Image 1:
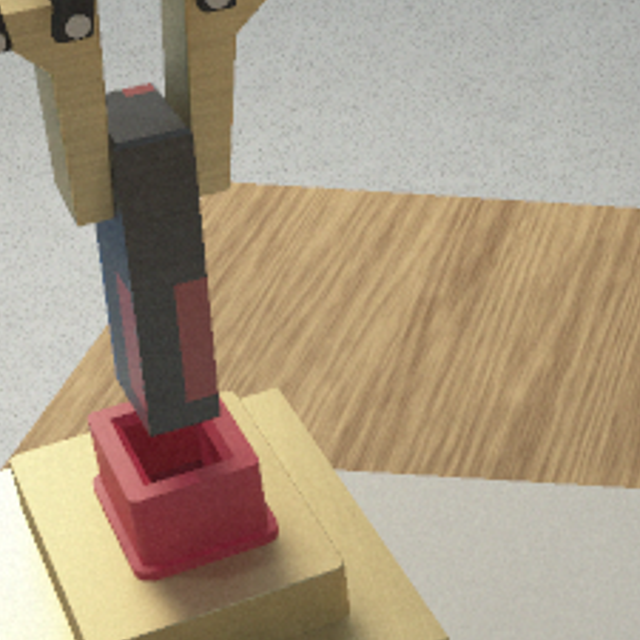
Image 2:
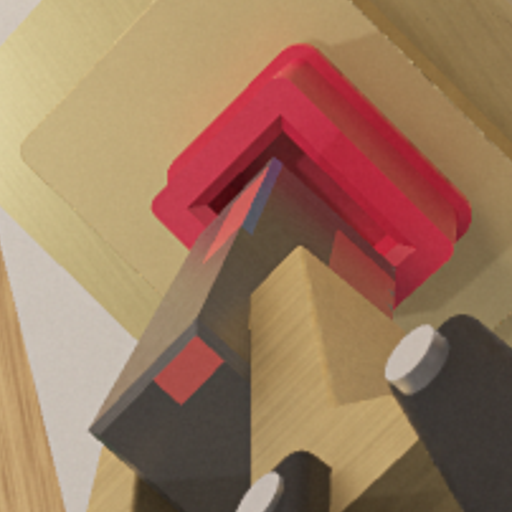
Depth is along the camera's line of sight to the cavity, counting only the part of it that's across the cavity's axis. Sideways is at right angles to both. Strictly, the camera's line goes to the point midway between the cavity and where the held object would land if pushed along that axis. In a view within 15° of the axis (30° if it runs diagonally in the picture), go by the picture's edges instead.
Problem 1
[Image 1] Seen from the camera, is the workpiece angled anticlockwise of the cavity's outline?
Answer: Yes
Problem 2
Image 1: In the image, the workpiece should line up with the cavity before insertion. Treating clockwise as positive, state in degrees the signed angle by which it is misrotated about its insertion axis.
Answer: -2°
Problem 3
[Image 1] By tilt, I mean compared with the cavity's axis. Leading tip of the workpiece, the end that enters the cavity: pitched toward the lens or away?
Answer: Away
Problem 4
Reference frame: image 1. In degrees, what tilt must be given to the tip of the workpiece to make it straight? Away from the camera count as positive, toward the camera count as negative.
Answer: -2°
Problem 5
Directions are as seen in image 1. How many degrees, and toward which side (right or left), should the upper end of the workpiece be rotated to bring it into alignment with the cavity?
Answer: 3° to the left
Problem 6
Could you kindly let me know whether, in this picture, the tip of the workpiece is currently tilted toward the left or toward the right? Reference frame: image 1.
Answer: The tip is tilted toward the left.
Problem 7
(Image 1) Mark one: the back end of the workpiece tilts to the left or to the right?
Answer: right
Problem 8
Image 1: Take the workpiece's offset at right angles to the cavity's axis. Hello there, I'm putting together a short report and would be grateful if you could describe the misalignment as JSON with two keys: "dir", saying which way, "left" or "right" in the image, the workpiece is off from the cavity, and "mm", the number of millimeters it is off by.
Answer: {"dir": "right", "mm": 1}
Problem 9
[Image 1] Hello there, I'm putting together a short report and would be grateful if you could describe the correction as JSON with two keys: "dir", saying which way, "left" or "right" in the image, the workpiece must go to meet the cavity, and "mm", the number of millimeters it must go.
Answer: {"dir": "left", "mm": 1}
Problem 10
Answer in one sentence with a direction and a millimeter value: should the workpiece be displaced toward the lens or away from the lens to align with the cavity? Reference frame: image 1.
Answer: It should be displaced 1 mm away from the lens.
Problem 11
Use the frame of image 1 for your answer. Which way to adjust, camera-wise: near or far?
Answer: Far.
